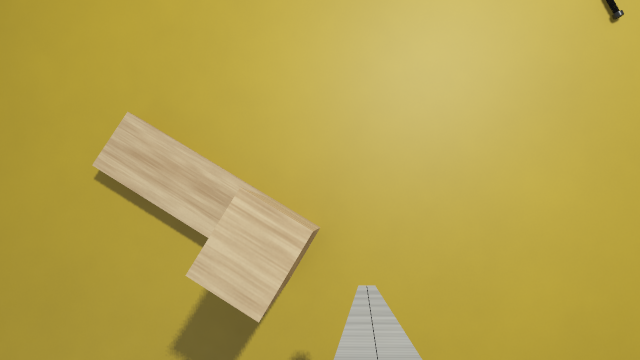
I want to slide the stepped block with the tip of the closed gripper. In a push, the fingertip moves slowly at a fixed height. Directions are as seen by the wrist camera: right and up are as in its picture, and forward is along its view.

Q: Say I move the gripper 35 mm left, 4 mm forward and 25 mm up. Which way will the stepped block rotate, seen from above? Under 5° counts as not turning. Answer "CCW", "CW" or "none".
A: CCW

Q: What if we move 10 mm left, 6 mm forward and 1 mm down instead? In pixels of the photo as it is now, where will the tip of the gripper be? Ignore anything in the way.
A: (333, 298)

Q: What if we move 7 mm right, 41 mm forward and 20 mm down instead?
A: (371, 316)

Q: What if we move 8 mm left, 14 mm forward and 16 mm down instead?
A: (338, 334)

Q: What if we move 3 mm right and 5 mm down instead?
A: (374, 317)

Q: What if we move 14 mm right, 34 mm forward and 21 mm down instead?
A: (389, 324)

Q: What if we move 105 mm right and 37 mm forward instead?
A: (608, 271)

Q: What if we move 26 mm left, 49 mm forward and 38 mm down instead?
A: (294, 349)

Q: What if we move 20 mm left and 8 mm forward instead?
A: (303, 292)
